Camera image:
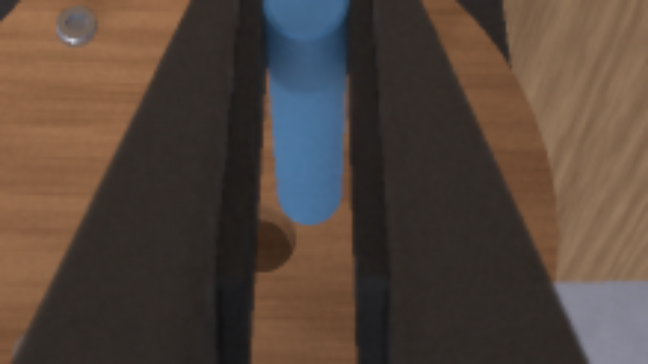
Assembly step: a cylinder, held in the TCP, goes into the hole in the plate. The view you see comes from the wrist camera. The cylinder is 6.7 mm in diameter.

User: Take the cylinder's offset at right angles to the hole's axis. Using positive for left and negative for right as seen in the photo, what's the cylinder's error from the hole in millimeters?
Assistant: -4 mm
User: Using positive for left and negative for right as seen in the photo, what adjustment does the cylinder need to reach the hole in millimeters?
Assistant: +4 mm
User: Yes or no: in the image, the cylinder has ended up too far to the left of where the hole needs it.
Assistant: No
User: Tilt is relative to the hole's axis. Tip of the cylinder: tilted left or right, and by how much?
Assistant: Right by 5°
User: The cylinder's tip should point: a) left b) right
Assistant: a
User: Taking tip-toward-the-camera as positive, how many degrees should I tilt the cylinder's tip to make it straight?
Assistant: 7 degrees
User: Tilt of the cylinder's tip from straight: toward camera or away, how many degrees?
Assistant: Away, 7°
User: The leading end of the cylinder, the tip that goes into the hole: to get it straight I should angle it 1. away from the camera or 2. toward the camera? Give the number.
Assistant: 2
